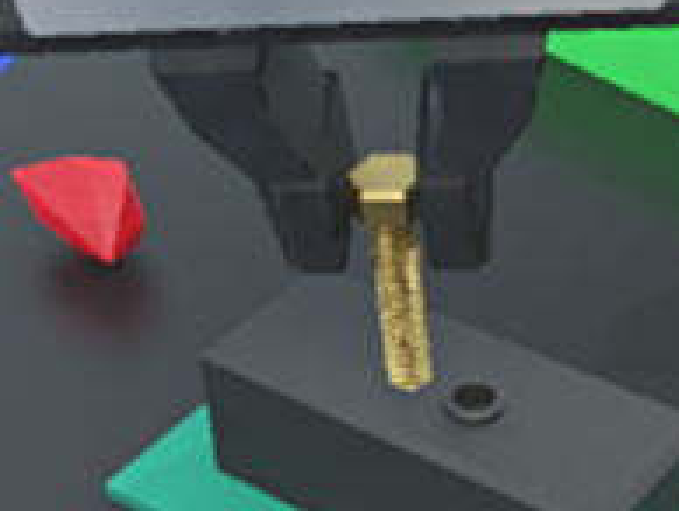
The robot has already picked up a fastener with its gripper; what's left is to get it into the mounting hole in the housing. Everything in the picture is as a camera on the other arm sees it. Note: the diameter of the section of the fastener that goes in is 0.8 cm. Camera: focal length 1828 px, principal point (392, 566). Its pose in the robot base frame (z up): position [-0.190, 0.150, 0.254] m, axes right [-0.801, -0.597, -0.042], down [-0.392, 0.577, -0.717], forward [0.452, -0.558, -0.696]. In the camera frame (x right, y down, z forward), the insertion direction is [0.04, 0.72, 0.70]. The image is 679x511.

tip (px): (410, 375)
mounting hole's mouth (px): (473, 396)
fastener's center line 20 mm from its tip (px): (400, 288)
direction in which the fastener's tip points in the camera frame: [0.10, 0.69, 0.71]
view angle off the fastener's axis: 50 deg
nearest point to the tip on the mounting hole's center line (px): (473, 370)
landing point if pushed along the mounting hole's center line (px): (411, 402)

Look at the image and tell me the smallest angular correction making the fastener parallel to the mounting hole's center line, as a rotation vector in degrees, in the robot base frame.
[3, -2, 0]

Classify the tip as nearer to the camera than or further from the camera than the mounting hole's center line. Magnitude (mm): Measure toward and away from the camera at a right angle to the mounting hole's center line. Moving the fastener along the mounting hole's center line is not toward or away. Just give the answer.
nearer, 1.0 mm

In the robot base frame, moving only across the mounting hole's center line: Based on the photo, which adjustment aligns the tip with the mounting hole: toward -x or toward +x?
-x

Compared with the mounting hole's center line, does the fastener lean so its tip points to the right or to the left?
right

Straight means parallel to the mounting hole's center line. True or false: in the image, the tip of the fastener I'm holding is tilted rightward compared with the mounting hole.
True

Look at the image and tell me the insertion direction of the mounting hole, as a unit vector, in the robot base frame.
[0.00, 0.00, -1.00]

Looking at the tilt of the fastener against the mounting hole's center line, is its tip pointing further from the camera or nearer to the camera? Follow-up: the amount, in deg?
further, 2 deg

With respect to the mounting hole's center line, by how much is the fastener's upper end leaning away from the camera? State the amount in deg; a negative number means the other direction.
-2
